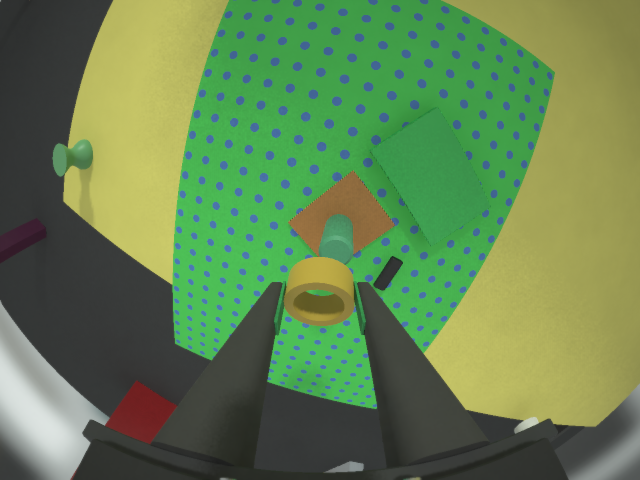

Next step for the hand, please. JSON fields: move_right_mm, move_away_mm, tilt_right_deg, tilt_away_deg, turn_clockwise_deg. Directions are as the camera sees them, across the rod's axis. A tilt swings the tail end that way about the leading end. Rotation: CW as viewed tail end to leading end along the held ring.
{"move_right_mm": 5.4, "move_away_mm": 2.8, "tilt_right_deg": -4, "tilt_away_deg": -15, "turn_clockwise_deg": 0}
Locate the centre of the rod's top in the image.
(335, 253)
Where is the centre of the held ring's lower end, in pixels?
(321, 280)
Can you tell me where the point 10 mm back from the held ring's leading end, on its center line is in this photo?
(319, 296)
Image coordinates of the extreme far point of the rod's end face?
(333, 265)
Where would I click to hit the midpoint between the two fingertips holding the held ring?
(319, 287)
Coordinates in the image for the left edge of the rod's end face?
(321, 250)
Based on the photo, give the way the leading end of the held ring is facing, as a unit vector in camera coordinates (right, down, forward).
[0.06, -0.61, 0.79]
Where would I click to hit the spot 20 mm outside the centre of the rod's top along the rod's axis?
(333, 268)
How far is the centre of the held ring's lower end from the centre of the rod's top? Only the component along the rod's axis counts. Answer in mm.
39.4 mm
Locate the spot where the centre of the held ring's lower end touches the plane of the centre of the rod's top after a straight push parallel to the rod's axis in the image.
(327, 247)
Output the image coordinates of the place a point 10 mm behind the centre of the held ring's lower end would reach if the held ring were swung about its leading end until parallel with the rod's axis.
(318, 292)
